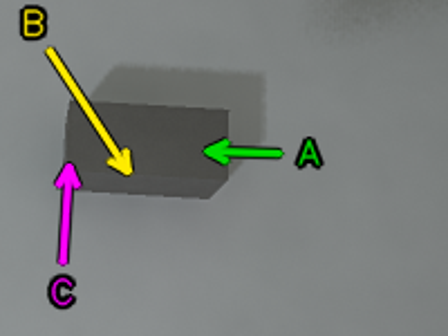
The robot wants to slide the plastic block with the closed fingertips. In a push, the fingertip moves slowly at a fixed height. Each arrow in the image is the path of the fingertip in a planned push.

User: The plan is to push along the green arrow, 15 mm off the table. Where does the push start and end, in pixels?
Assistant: From (279, 153) to (208, 151)

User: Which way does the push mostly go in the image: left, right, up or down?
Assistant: left

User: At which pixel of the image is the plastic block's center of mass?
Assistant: (141, 151)

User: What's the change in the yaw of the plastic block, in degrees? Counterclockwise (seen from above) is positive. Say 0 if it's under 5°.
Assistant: 0
